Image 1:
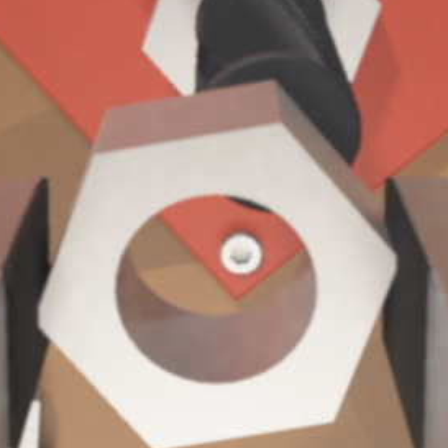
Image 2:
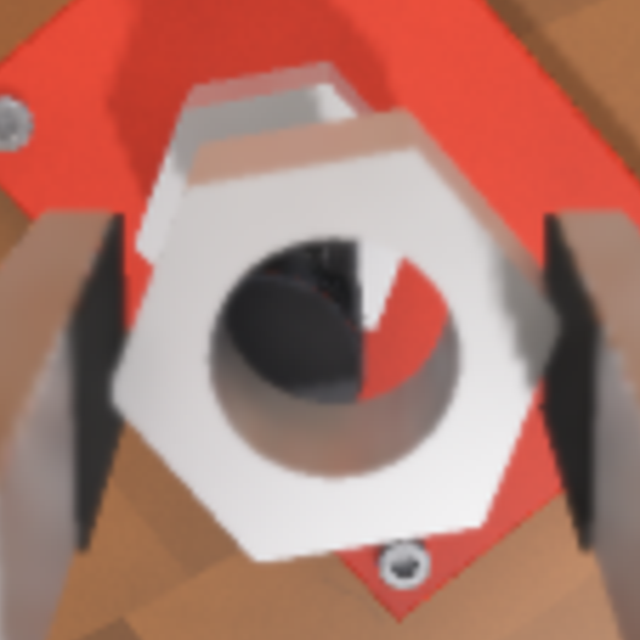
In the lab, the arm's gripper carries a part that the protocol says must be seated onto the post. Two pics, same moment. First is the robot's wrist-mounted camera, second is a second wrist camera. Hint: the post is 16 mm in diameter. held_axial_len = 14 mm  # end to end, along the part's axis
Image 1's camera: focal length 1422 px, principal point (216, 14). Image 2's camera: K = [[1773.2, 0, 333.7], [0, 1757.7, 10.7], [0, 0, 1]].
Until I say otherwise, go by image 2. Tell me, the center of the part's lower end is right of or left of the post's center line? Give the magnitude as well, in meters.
right, 0.005 m

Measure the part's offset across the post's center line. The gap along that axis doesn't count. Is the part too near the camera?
Yes

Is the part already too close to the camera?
Yes
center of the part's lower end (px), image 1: (216, 229)
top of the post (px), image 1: (276, 135)
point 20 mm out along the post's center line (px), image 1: (287, 210)
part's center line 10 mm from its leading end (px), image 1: (216, 273)
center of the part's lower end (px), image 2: (334, 296)
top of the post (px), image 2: (261, 373)
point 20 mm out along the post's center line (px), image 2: (248, 480)
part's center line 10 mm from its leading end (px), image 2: (334, 341)
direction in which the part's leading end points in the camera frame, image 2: [0.00, -0.14, 0.99]
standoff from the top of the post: 0.004 m
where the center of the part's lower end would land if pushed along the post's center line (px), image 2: (334, 278)
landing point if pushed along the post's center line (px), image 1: (216, 212)

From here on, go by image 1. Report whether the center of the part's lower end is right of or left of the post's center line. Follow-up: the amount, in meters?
left, 0.006 m

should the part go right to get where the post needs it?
yes
